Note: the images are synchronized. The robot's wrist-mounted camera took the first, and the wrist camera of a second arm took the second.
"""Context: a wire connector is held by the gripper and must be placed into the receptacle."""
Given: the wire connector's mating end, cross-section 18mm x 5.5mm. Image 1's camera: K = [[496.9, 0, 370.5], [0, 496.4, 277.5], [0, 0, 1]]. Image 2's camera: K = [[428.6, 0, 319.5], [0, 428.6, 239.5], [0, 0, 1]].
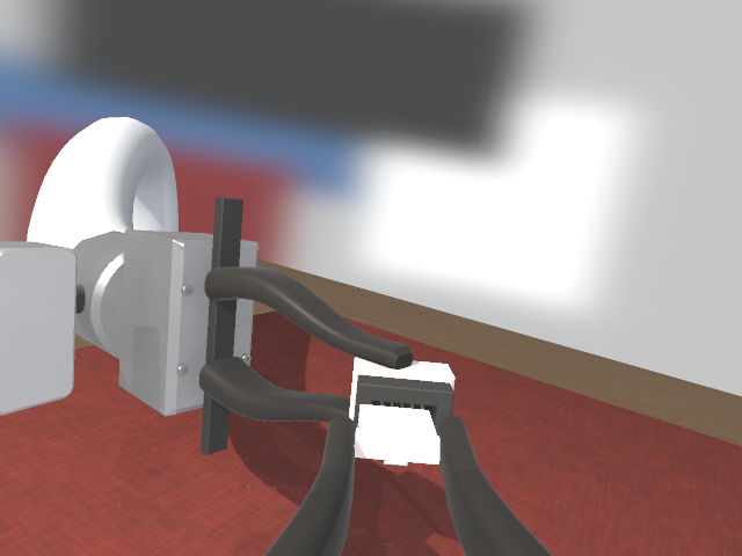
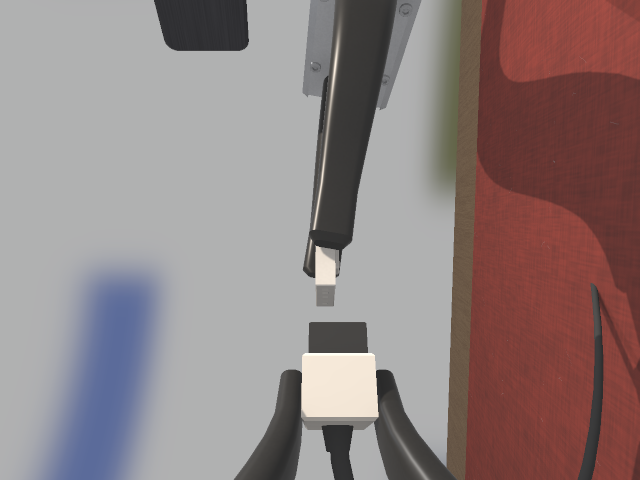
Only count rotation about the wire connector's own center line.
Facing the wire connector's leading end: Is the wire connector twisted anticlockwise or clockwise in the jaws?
Anticlockwise

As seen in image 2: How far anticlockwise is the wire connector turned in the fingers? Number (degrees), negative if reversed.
+6

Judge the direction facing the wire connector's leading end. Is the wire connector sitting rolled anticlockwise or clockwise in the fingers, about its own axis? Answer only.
Anticlockwise

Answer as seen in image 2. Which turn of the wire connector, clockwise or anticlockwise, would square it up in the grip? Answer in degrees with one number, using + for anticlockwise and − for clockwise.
-6
